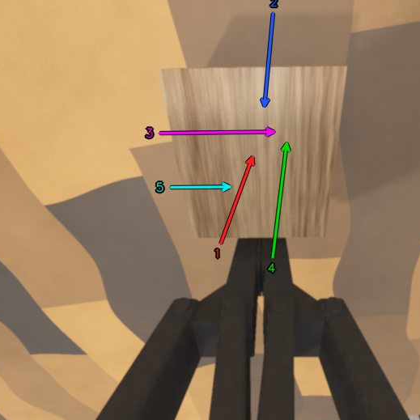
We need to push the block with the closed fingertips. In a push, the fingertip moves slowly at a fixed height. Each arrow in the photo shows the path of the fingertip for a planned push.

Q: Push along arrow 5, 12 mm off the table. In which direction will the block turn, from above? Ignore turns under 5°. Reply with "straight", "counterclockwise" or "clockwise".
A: counterclockwise

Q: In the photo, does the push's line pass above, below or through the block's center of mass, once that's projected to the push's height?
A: Below it

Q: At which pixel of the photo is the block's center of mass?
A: (259, 143)

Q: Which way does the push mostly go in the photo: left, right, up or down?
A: right
